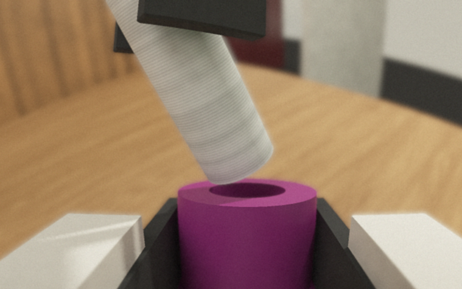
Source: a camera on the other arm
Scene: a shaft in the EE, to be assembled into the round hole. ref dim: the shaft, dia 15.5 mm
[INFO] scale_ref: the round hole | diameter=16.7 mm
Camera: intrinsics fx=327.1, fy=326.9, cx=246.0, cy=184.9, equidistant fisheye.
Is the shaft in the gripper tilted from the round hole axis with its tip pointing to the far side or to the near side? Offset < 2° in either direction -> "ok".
Far side
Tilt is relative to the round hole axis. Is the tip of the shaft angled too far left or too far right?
Too far right
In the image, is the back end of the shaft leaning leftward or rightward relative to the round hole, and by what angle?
Leftward, 24°
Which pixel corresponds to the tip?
(239, 160)
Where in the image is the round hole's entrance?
(247, 189)
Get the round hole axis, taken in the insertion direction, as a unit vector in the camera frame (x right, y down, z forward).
[-0.01, 0.98, 0.19]
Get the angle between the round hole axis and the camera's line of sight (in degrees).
79
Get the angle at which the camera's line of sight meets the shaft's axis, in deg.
64
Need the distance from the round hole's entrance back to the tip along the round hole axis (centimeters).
0.64
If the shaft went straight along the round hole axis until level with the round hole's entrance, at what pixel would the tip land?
(239, 190)
